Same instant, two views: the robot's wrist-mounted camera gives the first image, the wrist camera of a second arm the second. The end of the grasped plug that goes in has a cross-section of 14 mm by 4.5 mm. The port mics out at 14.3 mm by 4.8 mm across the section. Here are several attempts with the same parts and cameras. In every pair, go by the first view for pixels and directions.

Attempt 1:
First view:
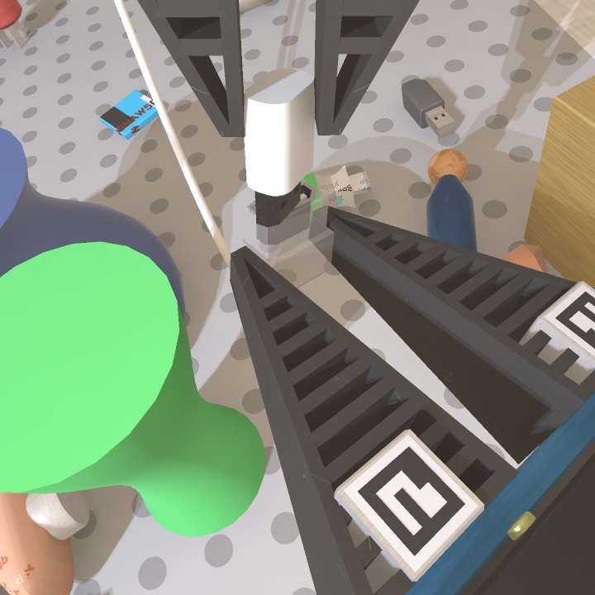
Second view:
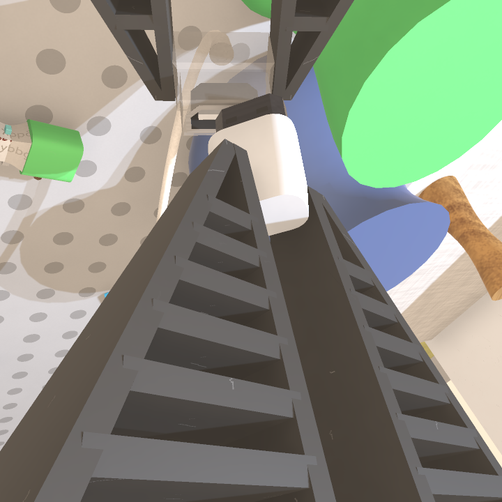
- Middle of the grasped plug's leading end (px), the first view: (281, 210)
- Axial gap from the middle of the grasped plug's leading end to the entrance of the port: 1 mm

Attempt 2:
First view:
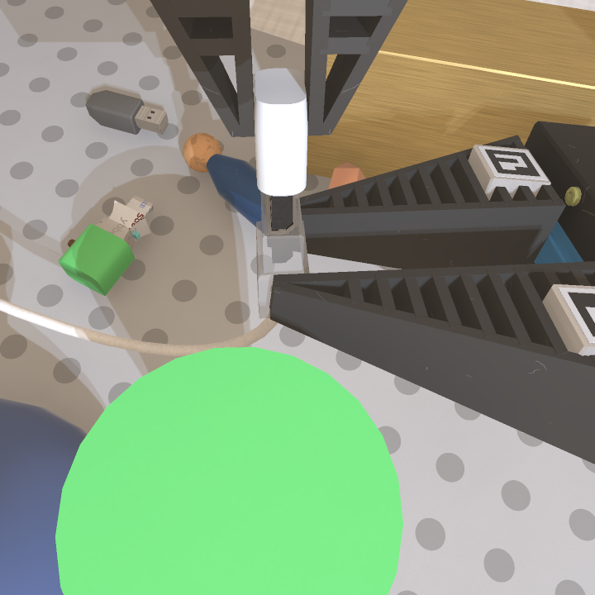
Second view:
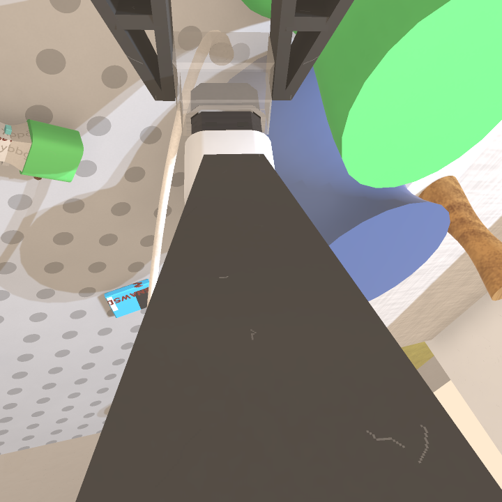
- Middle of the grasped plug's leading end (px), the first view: (281, 210)
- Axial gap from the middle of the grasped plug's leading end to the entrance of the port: 0 mm

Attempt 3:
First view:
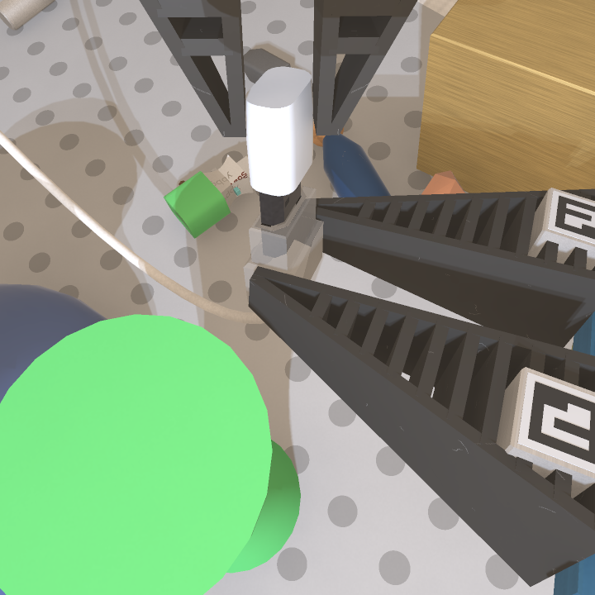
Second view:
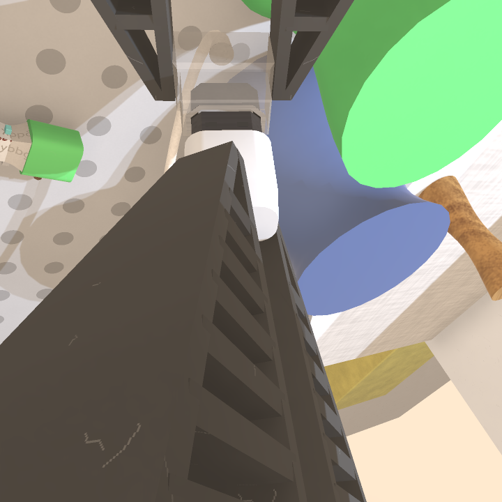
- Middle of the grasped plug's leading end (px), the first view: (283, 206)
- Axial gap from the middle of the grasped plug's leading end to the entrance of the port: 0 mm

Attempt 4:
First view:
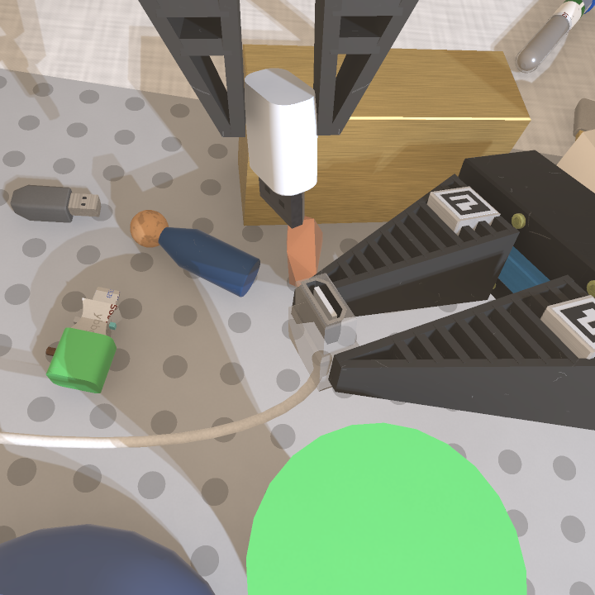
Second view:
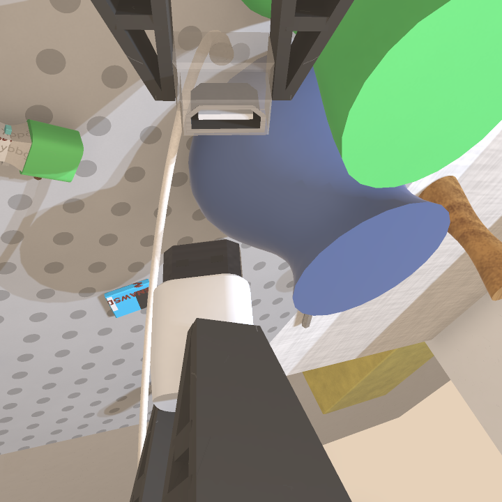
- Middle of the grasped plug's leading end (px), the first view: (284, 209)
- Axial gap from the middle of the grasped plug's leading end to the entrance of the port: 26 mm

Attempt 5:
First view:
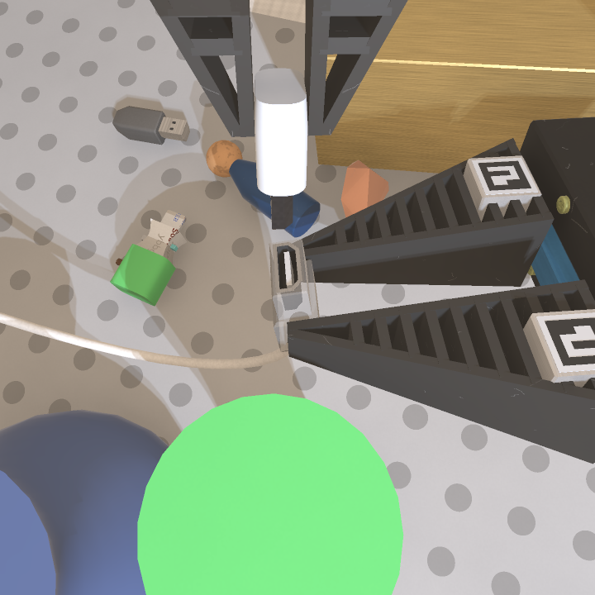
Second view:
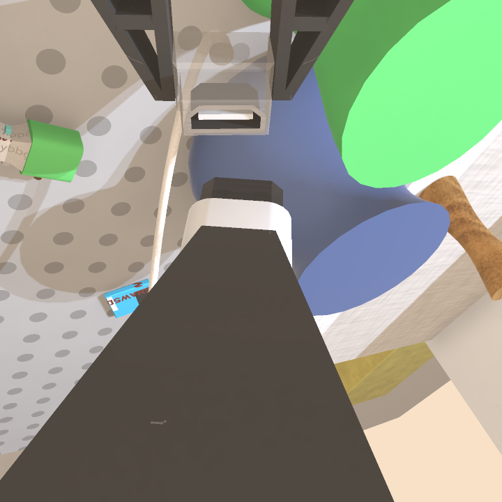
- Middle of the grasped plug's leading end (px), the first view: (281, 210)
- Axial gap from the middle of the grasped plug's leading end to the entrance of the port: 21 mm
